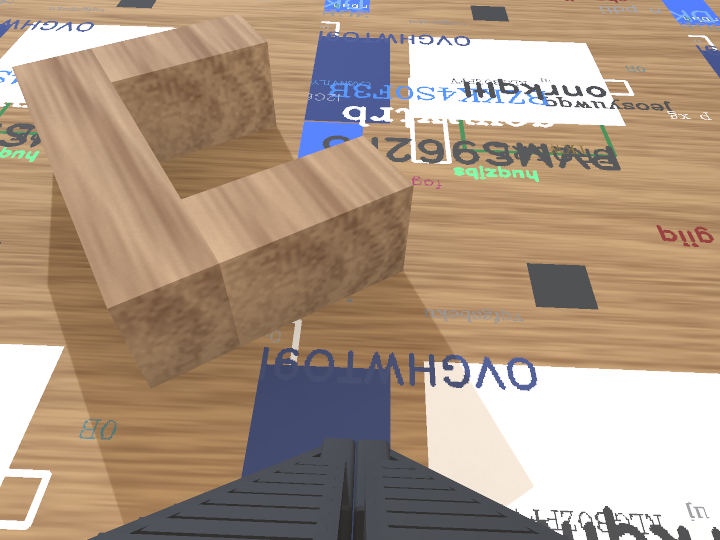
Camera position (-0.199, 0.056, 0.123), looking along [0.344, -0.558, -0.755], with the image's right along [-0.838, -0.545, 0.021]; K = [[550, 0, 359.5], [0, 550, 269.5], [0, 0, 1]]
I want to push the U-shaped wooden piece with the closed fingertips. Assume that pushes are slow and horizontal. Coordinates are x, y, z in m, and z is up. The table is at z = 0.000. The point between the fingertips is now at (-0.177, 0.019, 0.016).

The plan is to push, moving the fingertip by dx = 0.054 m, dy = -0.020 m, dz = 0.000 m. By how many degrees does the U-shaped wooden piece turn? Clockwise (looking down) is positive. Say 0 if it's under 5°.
0
